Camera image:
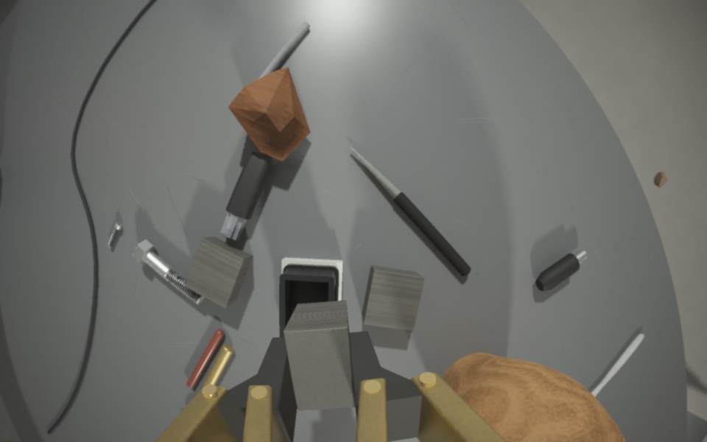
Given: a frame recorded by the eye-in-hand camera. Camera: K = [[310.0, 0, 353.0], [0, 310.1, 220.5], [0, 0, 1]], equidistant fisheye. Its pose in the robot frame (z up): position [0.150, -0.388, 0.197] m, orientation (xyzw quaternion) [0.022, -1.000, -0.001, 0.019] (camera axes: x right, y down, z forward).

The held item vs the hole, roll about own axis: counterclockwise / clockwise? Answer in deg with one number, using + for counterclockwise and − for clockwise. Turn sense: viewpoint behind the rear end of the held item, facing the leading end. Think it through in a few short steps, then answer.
Across its leading end, its midline runs from [302, 337] to [349, 333]
Matched to the hole, that would run from [302, 334] to [349, 336]
So it's rolled about 8° counterclockwise
Final answer: 8

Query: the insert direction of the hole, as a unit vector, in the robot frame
[0.00, 0.00, -1.00]

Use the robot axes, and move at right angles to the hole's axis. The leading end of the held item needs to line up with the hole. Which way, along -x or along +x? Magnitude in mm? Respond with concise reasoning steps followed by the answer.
Move right ≈ -11.9 mm, along [-0.98, 0.22, 0.00]
Move farther from the camera ≈ 2.2 mm, along [0.22, 0.98, 0.00]
x: -11.9 × -0.98 + 2.2 × 0.22 = 12.1 mm
Final answer: 12.1 mm +x

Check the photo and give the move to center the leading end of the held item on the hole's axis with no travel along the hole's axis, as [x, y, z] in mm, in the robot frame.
[12.1, -0.4, 0.0]

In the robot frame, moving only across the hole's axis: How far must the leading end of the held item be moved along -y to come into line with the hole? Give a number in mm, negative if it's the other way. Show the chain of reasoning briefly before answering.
Move right ≈ -11.9 mm, along [-0.98, 0.22, 0.00]
Move farther from the camera ≈ 2.2 mm, along [0.22, 0.98, 0.00]
y: -11.9 × 0.22 + 2.2 × 0.98 = -0.5 mm
Final answer: 0.5
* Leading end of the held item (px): [325, 335]
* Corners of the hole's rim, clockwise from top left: [285, 279], [328, 282], [327, 341], [285, 338]
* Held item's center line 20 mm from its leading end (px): [323, 355]
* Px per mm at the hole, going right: 1.9
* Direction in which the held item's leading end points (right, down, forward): [-0.04, 0.00, 1.00]
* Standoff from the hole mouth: 32.8 mm
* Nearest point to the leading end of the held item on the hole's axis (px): [297, 333]
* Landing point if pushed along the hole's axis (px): [328, 313]
